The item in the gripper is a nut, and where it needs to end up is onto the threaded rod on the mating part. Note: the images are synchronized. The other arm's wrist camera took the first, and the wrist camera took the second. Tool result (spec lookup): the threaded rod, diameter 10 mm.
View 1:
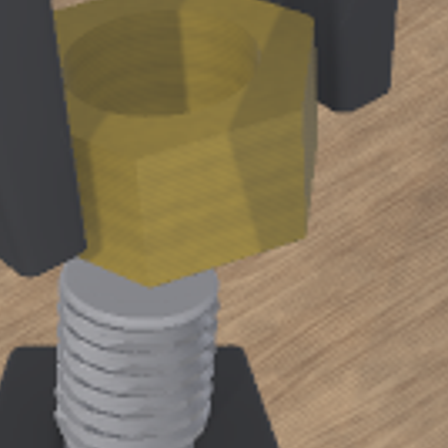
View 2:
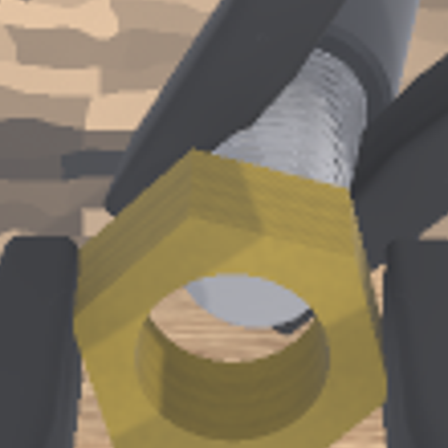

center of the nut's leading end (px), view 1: (172, 189)
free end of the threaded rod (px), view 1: (139, 276)
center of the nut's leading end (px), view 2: (232, 283)
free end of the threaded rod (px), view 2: (250, 263)
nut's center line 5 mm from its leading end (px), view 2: (232, 327)
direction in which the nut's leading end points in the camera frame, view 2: [-0.01, -0.47, 0.88]
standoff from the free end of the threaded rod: 7.3 mm
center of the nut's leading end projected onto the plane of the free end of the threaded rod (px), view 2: (251, 226)
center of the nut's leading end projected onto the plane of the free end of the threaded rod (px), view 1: (165, 297)
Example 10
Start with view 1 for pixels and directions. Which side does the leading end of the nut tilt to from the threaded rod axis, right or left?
right
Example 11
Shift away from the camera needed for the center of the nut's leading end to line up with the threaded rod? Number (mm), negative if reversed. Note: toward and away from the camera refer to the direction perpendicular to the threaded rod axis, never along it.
2.1
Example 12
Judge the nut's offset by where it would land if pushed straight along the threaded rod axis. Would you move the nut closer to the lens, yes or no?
No
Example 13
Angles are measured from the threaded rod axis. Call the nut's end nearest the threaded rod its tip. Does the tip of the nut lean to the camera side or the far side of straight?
It leans to the far side, by 5°.
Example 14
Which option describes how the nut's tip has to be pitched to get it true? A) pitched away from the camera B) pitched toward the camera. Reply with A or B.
B
